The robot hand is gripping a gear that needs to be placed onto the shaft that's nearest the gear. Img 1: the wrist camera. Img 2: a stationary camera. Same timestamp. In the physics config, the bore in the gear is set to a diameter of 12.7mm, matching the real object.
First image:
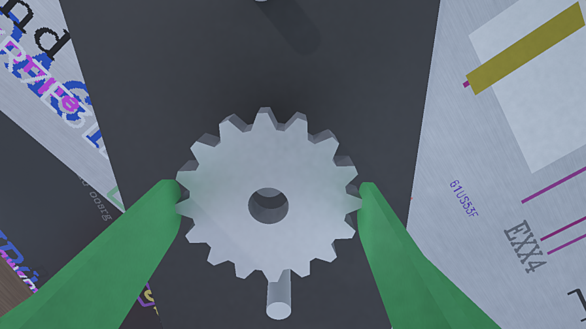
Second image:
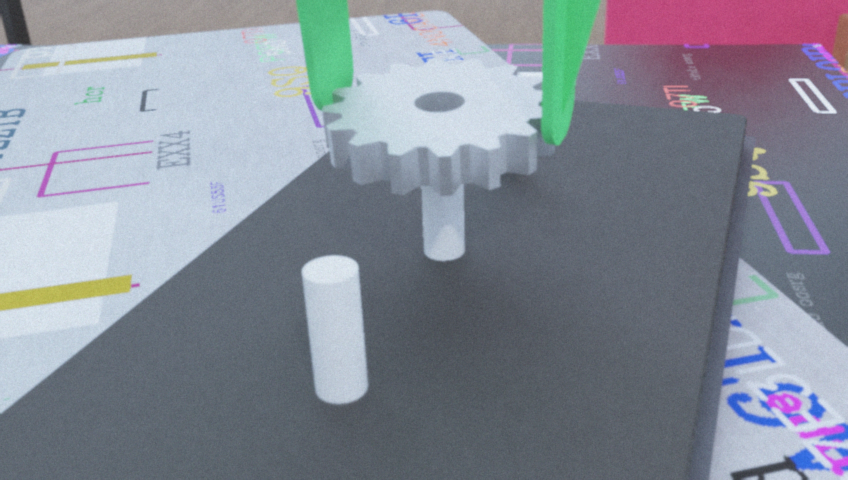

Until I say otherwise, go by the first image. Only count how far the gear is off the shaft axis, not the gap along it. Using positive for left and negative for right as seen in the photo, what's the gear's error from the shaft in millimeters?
-0.9 mm
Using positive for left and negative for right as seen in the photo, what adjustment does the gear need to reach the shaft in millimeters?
+0.9 mm
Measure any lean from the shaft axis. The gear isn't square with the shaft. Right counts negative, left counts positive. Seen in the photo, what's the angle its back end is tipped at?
1.7°
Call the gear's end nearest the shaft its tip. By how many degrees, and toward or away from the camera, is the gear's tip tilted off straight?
5.2 degrees, away from the camera.
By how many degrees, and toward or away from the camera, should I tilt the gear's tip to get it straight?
5.2 degrees, toward the camera.
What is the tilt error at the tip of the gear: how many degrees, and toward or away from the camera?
5.2° away from the camera
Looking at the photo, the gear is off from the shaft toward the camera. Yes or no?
No
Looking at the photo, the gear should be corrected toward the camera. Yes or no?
Yes
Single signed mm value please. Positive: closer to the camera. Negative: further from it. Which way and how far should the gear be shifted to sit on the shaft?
1.7
